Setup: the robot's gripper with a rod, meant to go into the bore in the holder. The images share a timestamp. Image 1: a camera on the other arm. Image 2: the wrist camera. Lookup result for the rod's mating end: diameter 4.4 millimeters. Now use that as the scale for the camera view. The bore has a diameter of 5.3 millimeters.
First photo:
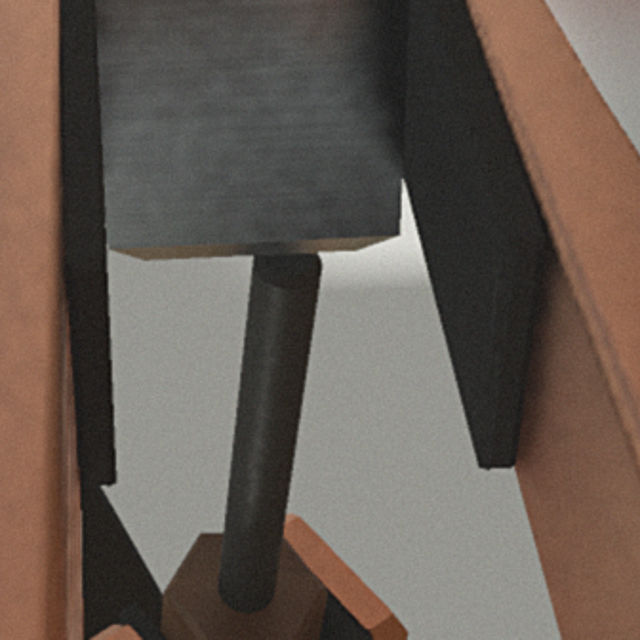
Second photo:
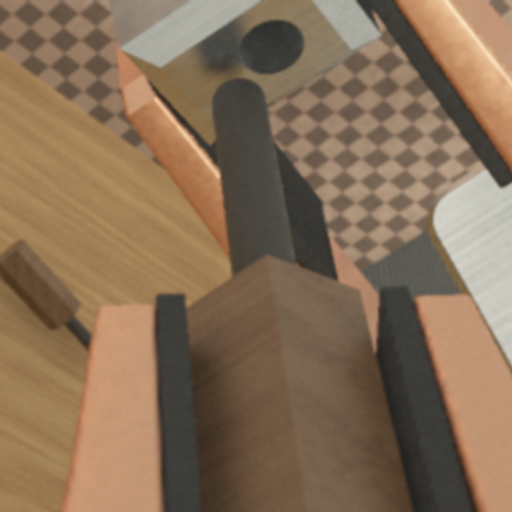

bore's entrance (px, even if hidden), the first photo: (219, 219)
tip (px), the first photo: (288, 256)
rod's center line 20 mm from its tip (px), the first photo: (263, 452)
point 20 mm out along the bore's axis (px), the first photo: (223, 478)
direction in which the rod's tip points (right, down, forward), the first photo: [0.01, -0.72, -0.69]
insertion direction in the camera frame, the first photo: [-0.05, -0.89, -0.46]
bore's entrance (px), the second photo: (271, 47)
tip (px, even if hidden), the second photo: (238, 100)
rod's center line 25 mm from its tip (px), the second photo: (260, 248)
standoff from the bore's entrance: 2.5 mm
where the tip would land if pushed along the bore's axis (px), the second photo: (232, 81)
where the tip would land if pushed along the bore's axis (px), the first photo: (288, 221)

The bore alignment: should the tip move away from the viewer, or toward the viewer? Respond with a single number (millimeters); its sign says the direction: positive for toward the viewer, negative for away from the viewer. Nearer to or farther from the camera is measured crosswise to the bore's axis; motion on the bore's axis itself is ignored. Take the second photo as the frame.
2.1

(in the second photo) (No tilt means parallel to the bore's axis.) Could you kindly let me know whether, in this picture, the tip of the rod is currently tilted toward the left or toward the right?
The tip is tilted toward the right.

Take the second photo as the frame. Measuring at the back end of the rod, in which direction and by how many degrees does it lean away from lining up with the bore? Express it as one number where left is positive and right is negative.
+3°

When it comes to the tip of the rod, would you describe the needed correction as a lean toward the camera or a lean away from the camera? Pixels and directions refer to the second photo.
Toward

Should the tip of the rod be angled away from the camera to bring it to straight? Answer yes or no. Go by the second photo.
no

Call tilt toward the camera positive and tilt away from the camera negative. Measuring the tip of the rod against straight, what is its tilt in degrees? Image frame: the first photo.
+16°

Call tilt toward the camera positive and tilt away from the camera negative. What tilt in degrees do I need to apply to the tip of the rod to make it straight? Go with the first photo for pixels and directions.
-16°

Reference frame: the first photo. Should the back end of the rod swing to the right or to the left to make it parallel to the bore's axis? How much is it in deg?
4° right

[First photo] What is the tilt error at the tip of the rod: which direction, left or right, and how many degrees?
Right, 4°
